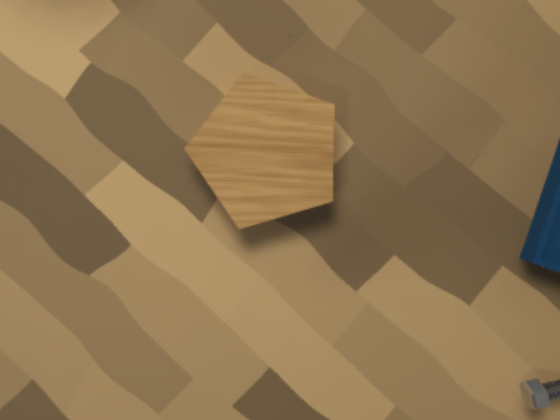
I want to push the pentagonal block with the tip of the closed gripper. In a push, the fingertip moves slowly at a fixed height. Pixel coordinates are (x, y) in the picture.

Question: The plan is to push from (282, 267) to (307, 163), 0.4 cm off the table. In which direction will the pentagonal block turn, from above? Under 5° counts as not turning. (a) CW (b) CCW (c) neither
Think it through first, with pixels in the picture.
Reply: In the picture, it goes mostly up.
The center of mass is at (265, 151).
The push's line passes right of the center of mass.
Pushing up, right of the center of mass, turns it counterclockwise.
Answer: b
